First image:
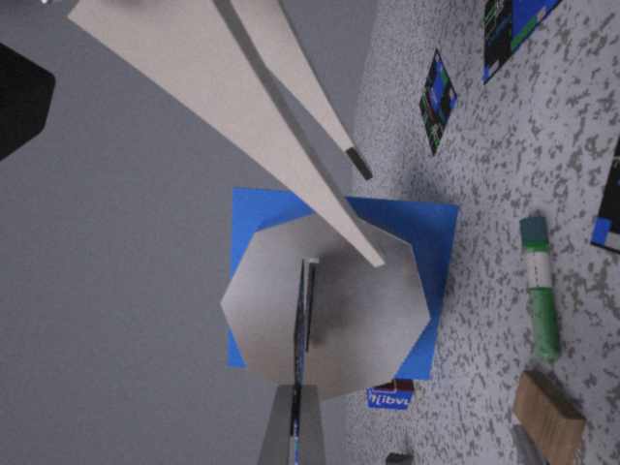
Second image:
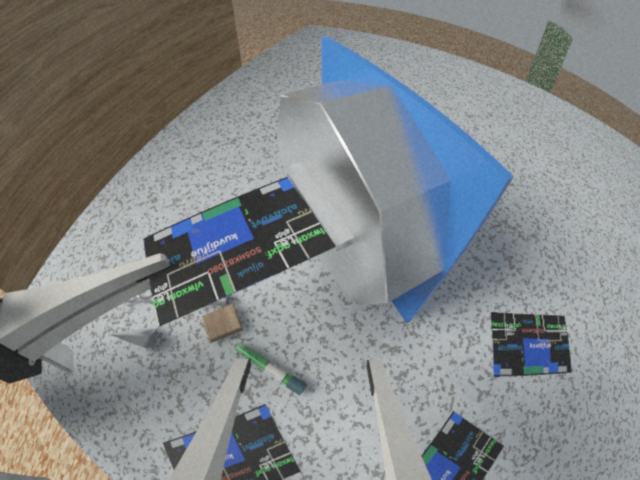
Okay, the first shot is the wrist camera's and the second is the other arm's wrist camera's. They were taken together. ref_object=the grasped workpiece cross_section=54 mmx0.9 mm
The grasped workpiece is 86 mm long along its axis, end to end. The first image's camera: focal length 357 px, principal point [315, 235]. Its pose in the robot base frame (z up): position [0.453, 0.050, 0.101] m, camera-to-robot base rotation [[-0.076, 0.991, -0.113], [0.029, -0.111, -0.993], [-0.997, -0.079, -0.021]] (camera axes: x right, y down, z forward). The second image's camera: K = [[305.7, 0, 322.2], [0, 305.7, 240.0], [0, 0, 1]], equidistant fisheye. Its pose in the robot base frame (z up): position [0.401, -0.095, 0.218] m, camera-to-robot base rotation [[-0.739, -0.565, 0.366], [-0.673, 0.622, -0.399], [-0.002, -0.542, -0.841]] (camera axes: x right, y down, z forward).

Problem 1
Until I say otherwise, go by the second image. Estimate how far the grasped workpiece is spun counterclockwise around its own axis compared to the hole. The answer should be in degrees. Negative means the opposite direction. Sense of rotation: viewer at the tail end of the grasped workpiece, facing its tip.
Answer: 5
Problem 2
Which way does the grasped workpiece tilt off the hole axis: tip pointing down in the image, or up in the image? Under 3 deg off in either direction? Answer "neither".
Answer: neither
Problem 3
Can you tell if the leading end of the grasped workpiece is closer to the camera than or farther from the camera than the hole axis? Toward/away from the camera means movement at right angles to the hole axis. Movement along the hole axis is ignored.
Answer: Closer
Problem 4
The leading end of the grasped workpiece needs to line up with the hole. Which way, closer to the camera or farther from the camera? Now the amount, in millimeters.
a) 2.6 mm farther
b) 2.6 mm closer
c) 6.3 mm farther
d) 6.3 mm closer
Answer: c
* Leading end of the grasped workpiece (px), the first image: [303, 303]
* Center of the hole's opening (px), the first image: [310, 310]
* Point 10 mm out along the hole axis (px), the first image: [310, 318]
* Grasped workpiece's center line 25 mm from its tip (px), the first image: [302, 323]
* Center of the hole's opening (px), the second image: [308, 205]
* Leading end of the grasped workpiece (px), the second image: [309, 207]
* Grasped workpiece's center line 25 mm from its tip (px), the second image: [262, 227]
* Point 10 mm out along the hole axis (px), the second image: [290, 212]
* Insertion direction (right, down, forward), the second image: [0.88, -0.40, 0.25]
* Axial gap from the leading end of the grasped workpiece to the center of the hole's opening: 1.6 mm
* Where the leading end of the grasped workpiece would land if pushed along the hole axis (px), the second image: [312, 206]
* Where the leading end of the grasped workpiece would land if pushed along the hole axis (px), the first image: [303, 302]
